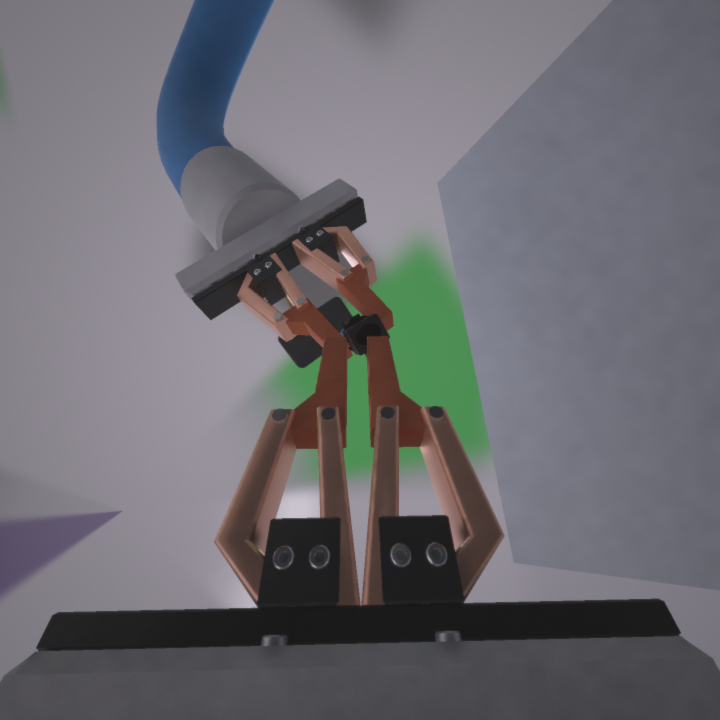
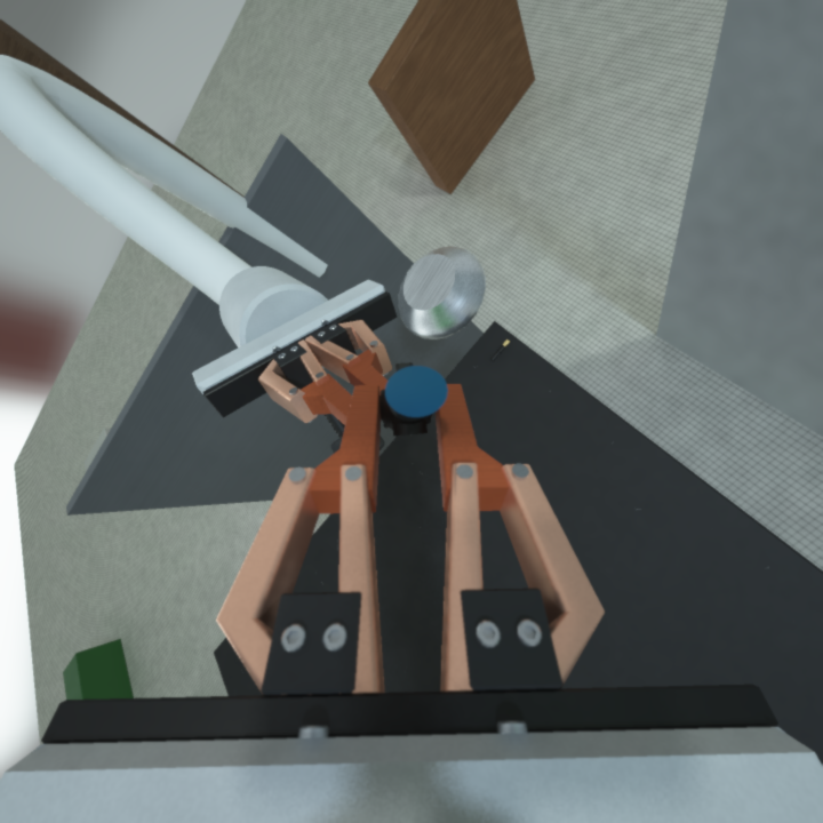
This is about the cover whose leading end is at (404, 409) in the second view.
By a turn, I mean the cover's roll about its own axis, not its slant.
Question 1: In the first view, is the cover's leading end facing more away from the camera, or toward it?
Toward
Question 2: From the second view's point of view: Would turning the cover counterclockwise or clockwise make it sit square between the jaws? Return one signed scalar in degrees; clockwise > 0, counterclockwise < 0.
4
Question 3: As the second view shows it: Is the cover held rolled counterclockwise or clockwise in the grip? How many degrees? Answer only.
4° counterclockwise
